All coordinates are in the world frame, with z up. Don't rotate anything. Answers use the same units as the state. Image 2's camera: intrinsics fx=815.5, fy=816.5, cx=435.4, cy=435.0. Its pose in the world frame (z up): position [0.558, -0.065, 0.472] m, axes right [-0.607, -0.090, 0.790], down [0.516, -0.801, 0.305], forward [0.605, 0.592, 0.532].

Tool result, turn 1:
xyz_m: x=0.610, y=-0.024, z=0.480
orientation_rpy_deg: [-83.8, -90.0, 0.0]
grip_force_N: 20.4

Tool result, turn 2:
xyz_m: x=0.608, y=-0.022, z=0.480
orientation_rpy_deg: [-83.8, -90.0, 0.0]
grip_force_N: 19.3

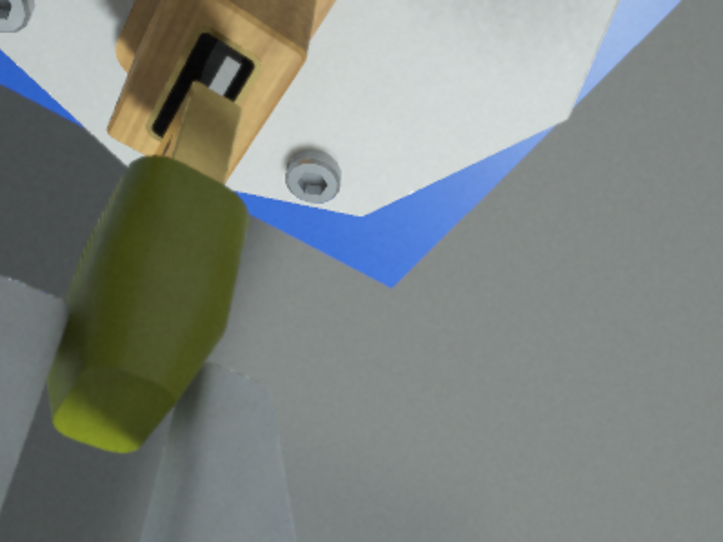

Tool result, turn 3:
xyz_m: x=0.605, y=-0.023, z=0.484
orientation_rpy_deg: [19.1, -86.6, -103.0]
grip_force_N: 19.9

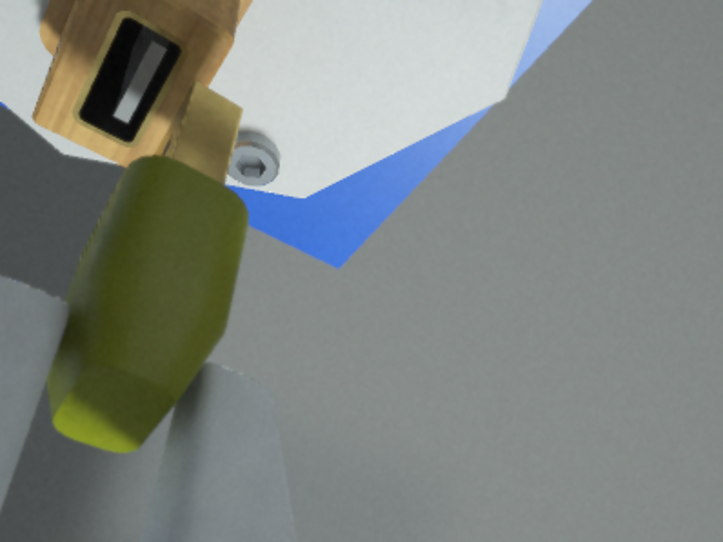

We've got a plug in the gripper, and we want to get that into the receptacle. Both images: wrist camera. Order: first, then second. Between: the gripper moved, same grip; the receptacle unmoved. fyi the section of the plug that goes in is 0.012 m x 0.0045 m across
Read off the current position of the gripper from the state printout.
x=0.605, y=-0.023, z=0.484

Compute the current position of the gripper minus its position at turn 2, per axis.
x=-0.003, y=-0.001, z=0.004
